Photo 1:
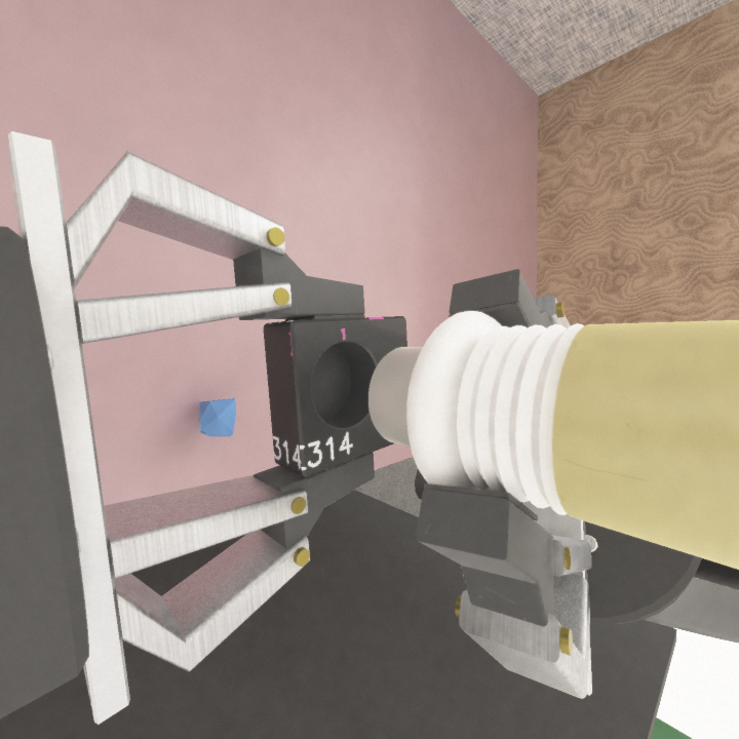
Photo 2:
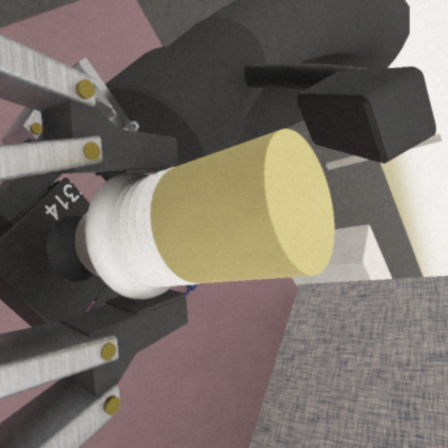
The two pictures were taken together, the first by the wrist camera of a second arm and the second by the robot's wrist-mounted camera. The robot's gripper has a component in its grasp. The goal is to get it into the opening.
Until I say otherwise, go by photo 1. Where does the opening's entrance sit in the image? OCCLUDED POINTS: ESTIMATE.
(348, 384)

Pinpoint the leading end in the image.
(400, 394)

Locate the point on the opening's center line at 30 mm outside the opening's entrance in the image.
(428, 394)

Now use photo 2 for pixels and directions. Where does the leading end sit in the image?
(104, 241)

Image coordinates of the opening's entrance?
(78, 247)

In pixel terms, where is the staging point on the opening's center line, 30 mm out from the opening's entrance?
(127, 237)

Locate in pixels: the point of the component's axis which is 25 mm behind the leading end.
(150, 232)

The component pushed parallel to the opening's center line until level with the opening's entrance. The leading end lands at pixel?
(74, 248)

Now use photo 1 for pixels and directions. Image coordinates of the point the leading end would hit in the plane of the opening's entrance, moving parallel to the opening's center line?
(352, 388)

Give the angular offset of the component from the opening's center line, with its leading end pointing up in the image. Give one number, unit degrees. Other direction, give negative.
0

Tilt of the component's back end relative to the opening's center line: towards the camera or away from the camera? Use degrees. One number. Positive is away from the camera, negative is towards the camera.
1

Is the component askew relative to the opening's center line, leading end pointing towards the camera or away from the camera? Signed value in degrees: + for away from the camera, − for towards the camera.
-1

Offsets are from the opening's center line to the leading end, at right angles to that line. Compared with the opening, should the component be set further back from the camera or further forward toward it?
Further forward

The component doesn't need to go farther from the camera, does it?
No, it doesn't.

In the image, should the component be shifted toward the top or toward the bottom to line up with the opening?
Toward the top

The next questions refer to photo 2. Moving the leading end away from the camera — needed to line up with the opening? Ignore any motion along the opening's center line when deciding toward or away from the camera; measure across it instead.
Yes

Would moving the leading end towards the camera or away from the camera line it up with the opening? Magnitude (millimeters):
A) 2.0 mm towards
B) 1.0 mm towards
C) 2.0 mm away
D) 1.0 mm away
C
